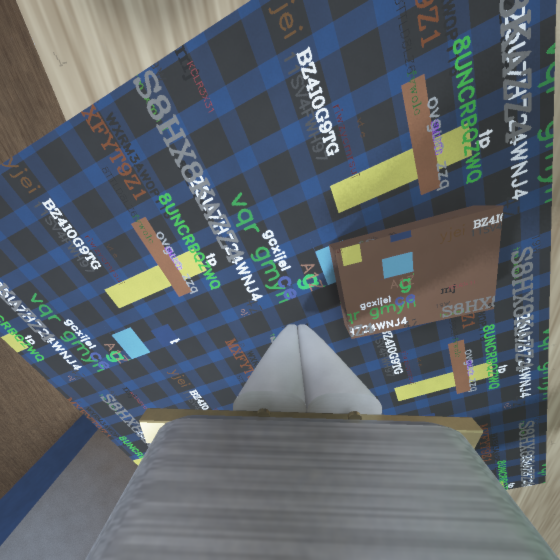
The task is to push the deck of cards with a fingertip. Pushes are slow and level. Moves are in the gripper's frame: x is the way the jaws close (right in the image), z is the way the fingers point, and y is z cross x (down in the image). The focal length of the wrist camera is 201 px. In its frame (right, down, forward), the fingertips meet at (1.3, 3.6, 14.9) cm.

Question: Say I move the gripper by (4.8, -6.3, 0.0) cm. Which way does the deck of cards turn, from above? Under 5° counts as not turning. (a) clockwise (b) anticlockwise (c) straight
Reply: a

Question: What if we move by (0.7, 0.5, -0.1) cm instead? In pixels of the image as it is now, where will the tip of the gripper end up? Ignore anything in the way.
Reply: (306, 335)

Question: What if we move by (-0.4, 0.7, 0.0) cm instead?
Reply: (290, 336)
